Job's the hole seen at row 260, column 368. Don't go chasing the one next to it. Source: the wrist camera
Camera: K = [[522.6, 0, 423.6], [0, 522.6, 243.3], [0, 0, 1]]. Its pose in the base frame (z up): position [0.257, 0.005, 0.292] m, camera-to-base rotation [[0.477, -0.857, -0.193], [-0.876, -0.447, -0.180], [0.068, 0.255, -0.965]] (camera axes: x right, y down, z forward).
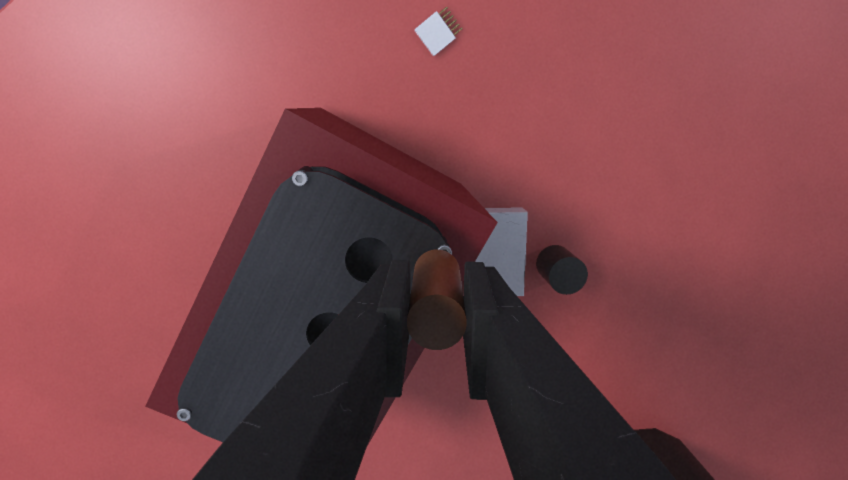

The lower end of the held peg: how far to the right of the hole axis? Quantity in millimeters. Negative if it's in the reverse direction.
23.0
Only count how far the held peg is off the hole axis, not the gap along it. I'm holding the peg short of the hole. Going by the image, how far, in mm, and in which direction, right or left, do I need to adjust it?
23.0 mm, left
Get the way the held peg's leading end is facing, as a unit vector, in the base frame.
[0.04, -0.08, -1.00]
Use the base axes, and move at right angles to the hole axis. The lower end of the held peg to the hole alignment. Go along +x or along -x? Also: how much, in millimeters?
-x, 8.1 mm
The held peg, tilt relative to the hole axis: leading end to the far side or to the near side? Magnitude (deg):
far side, 1 degree
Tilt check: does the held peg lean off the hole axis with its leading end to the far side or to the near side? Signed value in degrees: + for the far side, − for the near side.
1
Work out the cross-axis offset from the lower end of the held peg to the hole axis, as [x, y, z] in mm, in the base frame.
[-8.1, 22.2, 0.0]
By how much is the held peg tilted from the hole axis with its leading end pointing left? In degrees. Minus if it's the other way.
-5
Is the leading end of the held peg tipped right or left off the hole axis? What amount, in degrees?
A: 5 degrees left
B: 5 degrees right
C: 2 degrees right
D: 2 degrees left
B
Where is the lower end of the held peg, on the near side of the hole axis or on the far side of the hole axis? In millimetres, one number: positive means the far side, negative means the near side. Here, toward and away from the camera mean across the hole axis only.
5.5
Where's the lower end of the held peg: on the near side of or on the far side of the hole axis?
far side
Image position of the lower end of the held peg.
(436, 271)
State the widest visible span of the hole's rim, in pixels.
48 px
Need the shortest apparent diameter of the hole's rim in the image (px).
45 px
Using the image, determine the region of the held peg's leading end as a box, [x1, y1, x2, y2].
[414, 249, 459, 292]
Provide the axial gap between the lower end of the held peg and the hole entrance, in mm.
2.9 mm
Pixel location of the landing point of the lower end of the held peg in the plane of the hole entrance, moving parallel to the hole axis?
(436, 268)
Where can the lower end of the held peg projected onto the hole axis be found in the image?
(368, 262)
